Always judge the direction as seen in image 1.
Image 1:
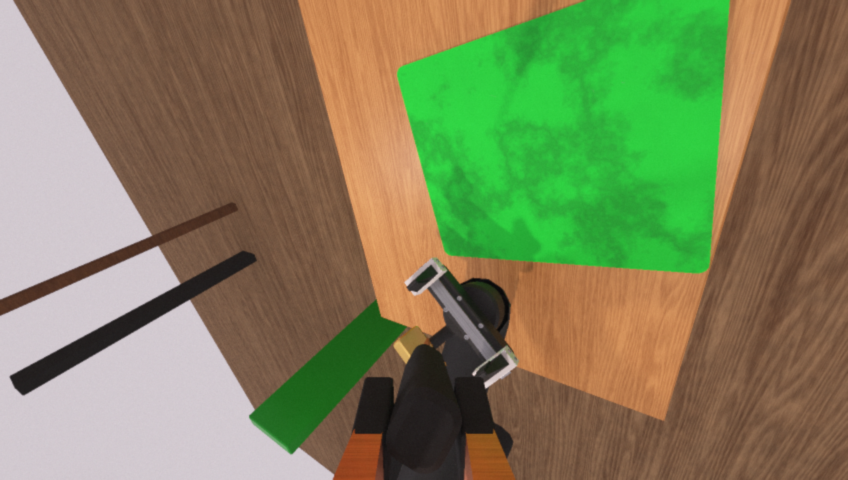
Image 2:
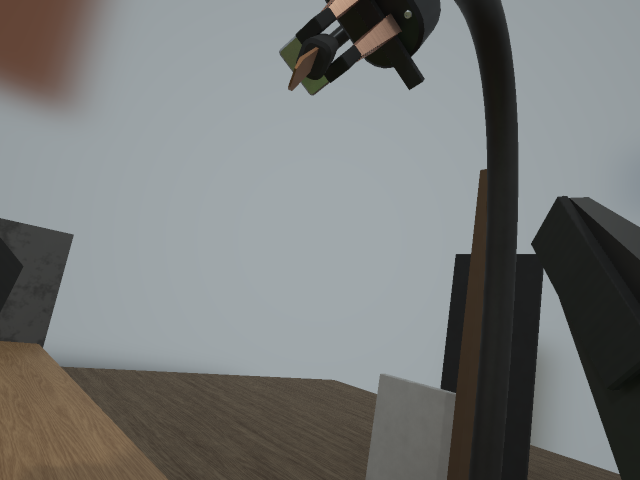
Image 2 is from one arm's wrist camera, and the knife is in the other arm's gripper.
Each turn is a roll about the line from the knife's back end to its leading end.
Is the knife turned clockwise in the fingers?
Yes
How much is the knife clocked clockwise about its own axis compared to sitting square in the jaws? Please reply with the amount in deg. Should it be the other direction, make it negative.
30
